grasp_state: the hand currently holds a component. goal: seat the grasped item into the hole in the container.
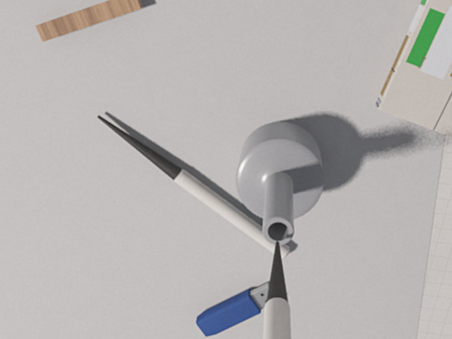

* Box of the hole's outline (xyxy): [267, 222, 288, 241]
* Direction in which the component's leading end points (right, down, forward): [0.00, -0.39, 0.92]
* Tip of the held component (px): (277,242)
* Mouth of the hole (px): (278,231)
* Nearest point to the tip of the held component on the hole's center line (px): (278,236)

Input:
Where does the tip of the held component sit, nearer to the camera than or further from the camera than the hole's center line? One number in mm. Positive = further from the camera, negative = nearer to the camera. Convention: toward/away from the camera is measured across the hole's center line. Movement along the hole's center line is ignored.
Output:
3.0

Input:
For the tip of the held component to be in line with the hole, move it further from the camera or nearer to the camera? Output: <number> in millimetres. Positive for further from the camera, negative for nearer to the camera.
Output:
-3.0

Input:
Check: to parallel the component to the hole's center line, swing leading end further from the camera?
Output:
No
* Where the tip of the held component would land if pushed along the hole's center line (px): (277,238)
